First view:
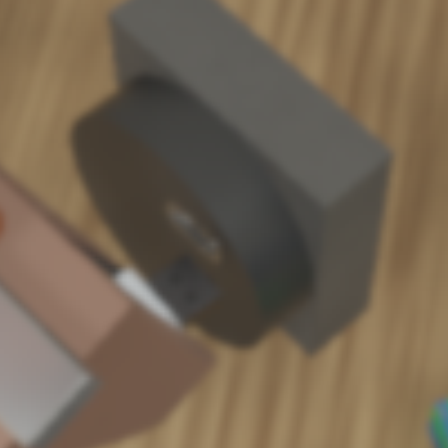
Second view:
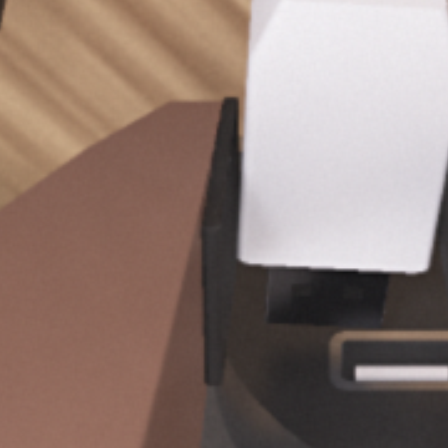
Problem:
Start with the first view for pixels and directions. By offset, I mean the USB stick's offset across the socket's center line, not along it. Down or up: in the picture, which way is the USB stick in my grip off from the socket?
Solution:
down
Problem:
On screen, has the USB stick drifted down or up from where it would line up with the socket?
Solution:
Down
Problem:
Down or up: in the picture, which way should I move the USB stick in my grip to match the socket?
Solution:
up
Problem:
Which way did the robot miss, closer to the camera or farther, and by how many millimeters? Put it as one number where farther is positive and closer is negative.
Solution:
-1 mm
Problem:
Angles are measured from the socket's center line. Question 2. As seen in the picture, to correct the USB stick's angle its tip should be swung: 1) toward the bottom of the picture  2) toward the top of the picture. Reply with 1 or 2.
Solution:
2
